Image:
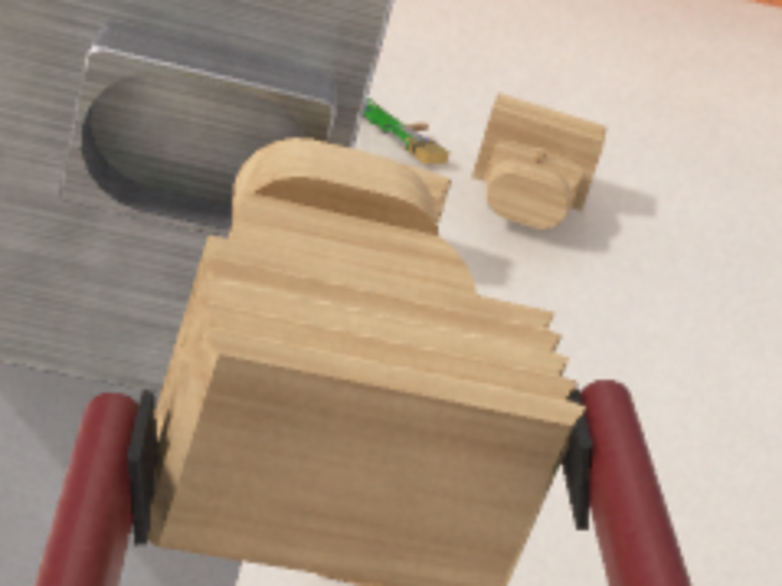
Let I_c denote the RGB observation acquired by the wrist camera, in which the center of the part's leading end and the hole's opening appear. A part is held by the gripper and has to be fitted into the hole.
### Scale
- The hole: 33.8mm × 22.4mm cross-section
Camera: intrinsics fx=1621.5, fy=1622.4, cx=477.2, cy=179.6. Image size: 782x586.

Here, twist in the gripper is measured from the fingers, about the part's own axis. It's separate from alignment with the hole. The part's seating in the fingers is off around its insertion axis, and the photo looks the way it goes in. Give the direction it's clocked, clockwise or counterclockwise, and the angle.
clockwise, 18°
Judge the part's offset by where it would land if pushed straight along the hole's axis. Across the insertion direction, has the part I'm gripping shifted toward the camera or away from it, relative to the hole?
It has shifted away from the camera.
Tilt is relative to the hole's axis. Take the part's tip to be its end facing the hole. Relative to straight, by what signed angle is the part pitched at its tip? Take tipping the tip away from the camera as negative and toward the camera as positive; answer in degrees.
+5°
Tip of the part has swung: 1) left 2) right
1
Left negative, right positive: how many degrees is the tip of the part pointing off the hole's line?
-4°
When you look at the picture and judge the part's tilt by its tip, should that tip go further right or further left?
The tip should go further right.
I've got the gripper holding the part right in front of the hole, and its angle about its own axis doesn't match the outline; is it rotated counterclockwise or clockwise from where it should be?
It's rotated 3° clockwise from where it should be.
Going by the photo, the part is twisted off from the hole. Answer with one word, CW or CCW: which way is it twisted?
CW
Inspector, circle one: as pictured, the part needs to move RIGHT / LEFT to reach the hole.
Left
